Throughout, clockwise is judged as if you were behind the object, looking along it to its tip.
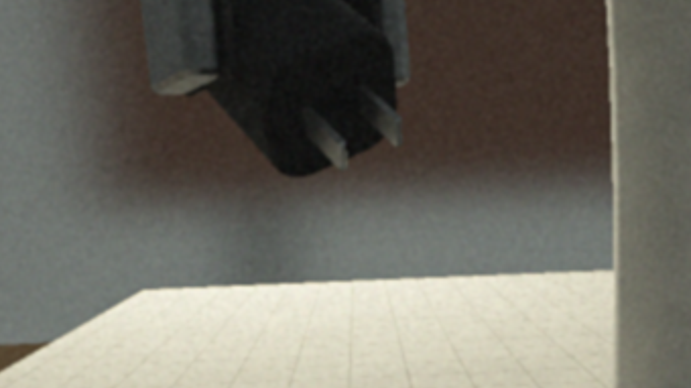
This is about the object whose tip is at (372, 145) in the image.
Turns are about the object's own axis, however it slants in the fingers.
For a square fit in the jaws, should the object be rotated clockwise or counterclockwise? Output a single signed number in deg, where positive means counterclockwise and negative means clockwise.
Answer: +23
